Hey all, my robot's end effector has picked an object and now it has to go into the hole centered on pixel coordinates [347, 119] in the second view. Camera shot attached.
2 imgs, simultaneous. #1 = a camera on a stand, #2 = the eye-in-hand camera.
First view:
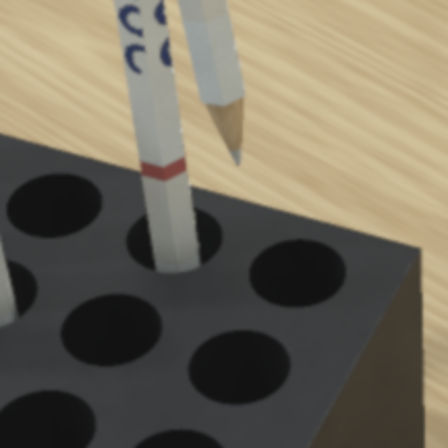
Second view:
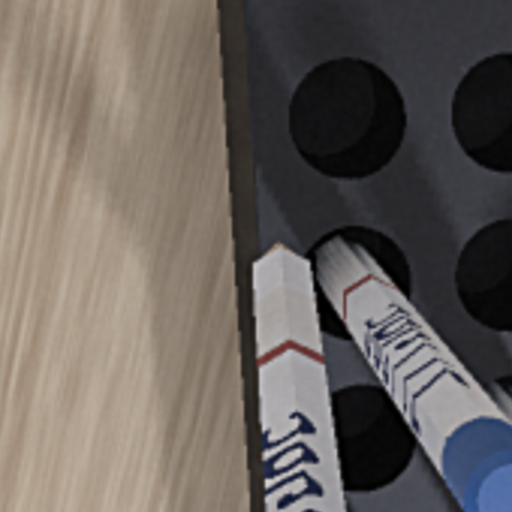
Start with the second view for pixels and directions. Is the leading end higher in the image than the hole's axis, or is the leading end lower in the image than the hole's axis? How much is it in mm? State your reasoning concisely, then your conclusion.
Leading end at (278, 245), hole at (347, 119)
Gap along the axis ≈ 9.5 mm
Pushed straight in, it lands at (272, 235)
Its miss has a component of 113.8 px down in the image
Scale that way ≈ 7.67 px/mm
Offset = 113.8 / 7.67 = 14.8 mm
Answer: lower, 14.8 mm
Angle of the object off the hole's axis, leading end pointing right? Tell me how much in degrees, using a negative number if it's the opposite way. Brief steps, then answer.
Leading end at (278, 245)
50 mm back along its center line: (292, 383)
If it were straight, that would be at (320, 318)
The difference has a component of 30.1 px left
At about 9.43 px/mm, that's 30.1 / 9.43 = 3.2 mm
Its rear end leans asin(3.2 / 50) = 4° that way, so its leading end points right
Answer: 4
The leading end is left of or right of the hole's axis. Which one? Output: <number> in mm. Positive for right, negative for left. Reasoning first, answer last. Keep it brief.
Leading end at (278, 245), hole at (347, 119)
Gap along the axis ≈ 9.5 mm
Pushed straight in, it lands at (272, 235)
Its miss has a component of 79.1 px left
Scale that way ≈ 7.49 px/mm
Offset = 79.1 / 7.49 = 10.6 mm
Answer: -10.6
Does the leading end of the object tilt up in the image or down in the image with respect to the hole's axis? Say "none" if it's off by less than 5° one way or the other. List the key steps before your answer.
Leading end at (278, 245)
50 mm back along its center line: (292, 383)
If it were straight, that would be at (320, 318)
The difference has a component of 65.2 px down in the image
At about 9.34 px/mm, that's 65.2 / 9.34 = 7.0 mm
Its rear end leans asin(7.0 / 50) = 8° that way, so its leading end points up in the image
Answer: up
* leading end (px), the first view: (238, 164)
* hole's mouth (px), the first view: (297, 273)
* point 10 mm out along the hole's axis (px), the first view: (293, 227)
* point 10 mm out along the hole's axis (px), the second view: (357, 126)
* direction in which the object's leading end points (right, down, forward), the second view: [-0.12, -0.48, 0.87]
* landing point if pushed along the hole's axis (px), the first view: (243, 206)
